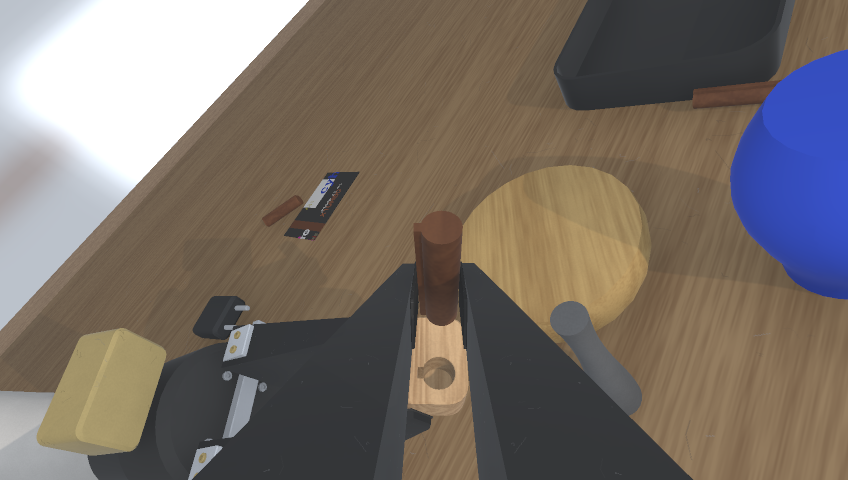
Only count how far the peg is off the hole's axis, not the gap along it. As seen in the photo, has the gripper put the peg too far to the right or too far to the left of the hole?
It has put it too far to the left.

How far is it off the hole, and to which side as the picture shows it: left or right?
1.0 mm to the left

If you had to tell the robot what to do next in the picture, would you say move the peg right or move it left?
I'd say move it right.

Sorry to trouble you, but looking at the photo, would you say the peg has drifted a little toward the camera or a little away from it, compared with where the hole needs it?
away

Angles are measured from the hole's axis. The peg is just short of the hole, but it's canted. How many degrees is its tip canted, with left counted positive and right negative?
-2°

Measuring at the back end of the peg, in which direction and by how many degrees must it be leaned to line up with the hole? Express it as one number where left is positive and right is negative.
-2°
